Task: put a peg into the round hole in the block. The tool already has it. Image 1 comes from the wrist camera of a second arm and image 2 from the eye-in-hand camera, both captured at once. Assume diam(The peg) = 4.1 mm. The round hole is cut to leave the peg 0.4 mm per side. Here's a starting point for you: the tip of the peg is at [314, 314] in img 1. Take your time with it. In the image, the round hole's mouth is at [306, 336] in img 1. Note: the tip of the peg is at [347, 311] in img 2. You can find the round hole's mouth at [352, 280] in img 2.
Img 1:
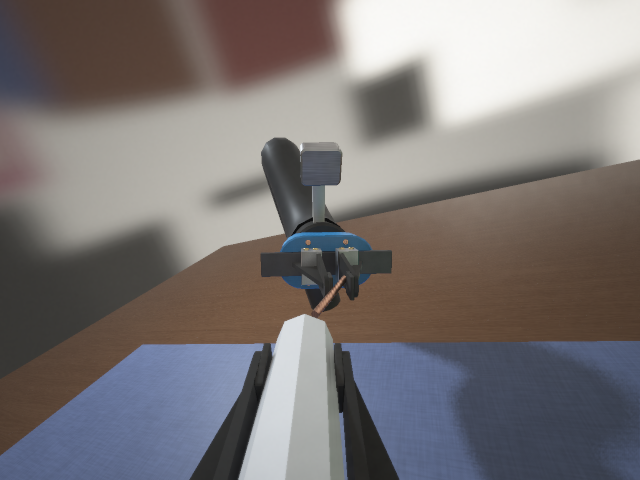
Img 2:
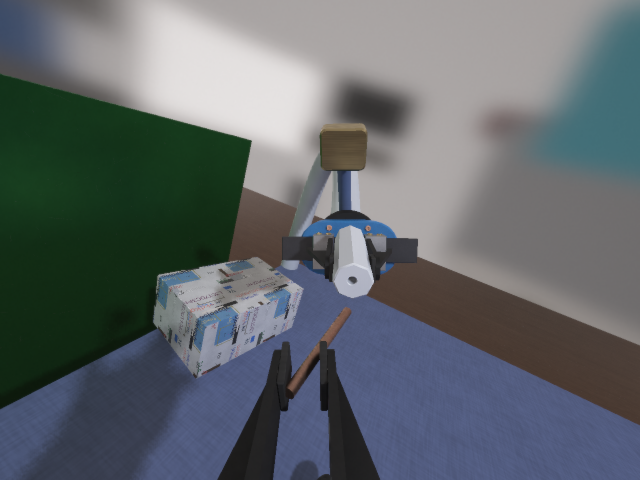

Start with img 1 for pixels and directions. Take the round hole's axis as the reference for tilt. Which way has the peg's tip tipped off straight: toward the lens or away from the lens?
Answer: Away from the lens, by 5°.
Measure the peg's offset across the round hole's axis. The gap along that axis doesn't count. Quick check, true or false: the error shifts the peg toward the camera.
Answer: False
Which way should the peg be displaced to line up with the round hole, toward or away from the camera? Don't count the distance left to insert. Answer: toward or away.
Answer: toward
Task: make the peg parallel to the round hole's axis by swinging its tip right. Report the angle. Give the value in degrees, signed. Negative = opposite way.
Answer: 23
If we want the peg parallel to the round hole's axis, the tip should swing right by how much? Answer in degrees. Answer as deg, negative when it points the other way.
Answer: 23
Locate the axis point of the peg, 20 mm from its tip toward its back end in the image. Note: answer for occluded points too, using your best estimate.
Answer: [329, 296]
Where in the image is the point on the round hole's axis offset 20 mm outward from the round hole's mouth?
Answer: [308, 312]
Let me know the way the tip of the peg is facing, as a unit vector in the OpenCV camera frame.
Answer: [-0.39, 0.24, -0.89]
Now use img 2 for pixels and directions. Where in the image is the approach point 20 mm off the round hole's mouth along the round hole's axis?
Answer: [353, 303]
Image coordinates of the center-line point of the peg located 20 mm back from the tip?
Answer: [328, 337]
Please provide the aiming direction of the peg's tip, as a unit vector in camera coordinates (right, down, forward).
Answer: [0.46, -0.29, 0.84]
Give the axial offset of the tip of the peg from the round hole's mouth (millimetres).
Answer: 23
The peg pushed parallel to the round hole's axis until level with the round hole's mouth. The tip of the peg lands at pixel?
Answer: [346, 284]
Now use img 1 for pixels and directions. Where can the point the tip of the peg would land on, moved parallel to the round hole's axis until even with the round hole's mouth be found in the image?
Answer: [313, 342]
